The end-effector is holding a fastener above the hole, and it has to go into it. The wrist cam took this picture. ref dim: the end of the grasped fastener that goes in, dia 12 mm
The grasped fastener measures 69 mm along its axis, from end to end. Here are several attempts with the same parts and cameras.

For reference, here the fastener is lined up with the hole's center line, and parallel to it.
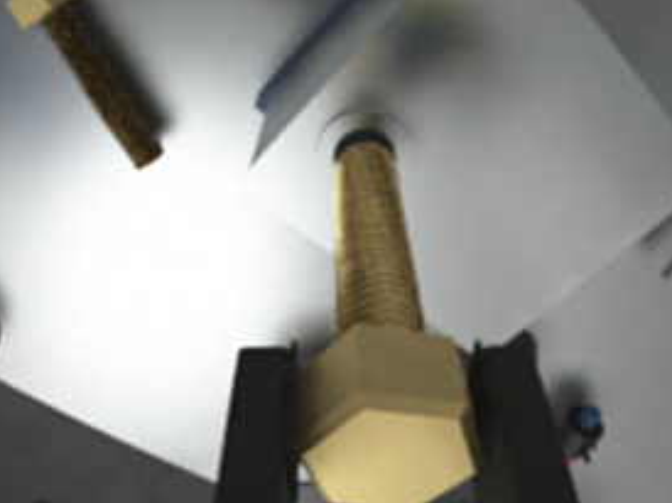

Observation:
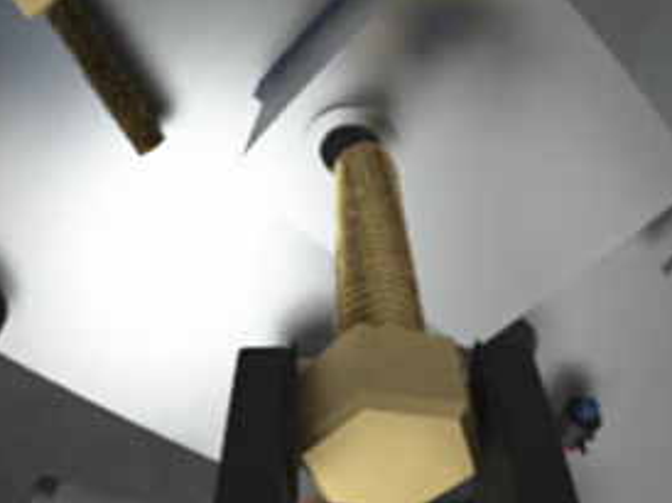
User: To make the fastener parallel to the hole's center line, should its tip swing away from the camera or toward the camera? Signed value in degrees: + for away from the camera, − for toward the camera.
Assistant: -2
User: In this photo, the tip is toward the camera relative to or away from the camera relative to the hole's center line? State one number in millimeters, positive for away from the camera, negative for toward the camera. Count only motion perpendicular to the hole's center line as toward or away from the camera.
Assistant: 0
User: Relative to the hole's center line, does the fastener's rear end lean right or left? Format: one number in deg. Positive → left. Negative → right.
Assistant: -2
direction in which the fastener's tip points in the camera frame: [-0.02, -0.68, 0.74]

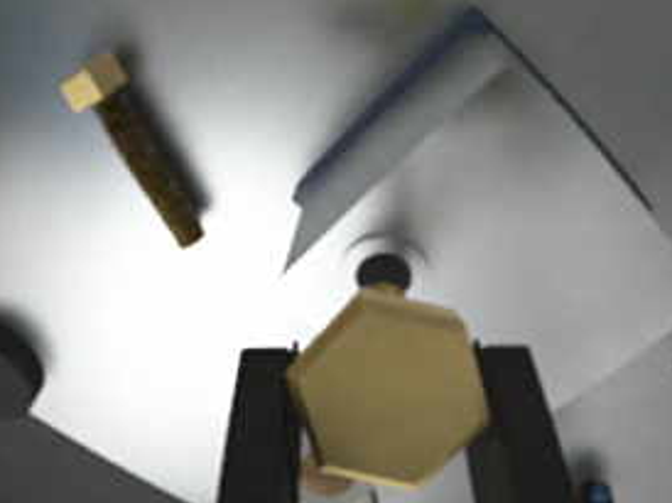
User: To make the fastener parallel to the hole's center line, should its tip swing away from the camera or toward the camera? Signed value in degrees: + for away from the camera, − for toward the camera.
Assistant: -28
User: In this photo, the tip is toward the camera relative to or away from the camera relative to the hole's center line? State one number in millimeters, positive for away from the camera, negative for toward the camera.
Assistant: 2
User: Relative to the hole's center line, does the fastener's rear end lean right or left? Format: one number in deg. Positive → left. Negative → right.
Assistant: -1
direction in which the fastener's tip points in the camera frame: [0.04, -0.20, 0.98]
